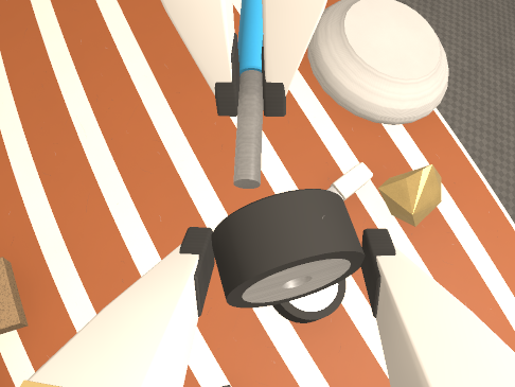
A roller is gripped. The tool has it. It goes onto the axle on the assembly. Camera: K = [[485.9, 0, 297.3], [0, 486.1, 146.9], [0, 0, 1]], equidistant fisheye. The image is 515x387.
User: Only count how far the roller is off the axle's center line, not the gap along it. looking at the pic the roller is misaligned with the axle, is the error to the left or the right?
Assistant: to the right
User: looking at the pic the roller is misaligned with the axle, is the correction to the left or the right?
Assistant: to the left
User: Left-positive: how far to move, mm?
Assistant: 11 mm
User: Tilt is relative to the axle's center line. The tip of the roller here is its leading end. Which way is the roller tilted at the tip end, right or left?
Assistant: Left
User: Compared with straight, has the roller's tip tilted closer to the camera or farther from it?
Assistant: Farther from the camera.
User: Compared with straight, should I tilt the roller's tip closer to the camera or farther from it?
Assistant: Closer to the camera.
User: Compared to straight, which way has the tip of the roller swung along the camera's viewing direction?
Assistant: Away from the camera
